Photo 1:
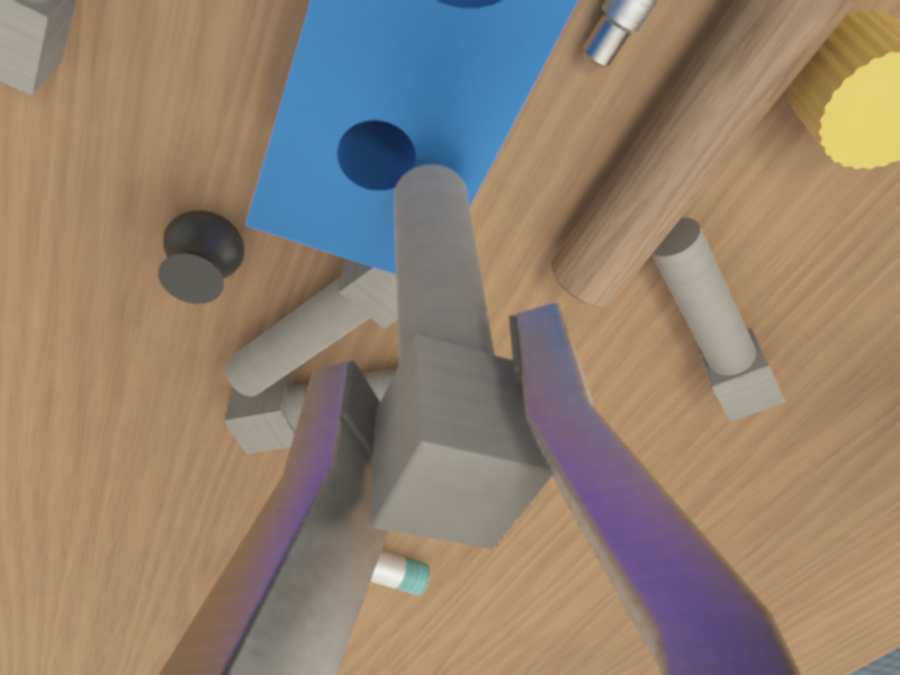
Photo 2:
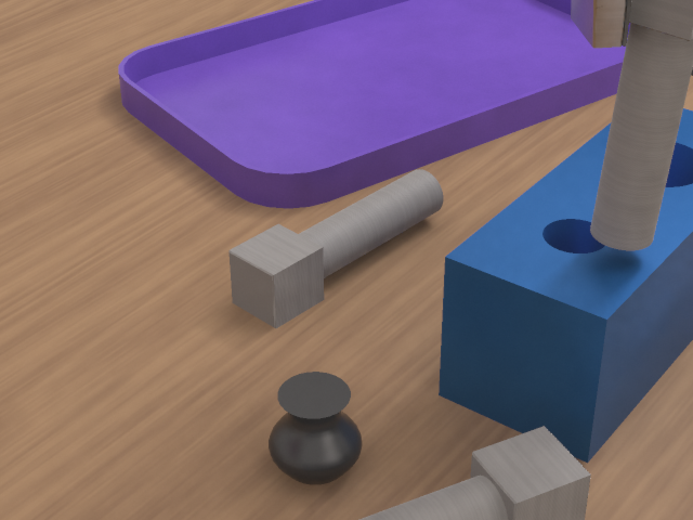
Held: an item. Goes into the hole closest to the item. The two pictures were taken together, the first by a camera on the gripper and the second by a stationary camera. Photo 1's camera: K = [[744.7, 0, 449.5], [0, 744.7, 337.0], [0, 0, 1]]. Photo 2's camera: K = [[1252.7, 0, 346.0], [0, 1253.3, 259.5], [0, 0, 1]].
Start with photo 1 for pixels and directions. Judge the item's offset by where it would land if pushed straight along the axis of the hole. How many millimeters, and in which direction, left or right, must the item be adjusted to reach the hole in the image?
14.8 mm, left

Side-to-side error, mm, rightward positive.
14.8 mm

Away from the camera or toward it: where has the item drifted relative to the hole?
Away from it

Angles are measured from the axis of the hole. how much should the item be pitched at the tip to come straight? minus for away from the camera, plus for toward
+2°

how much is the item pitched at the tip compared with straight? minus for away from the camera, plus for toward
-2°

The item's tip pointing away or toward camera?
away

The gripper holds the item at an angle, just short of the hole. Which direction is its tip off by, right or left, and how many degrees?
Left, 3 degrees

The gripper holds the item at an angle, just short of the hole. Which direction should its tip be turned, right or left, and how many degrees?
Right, 3 degrees
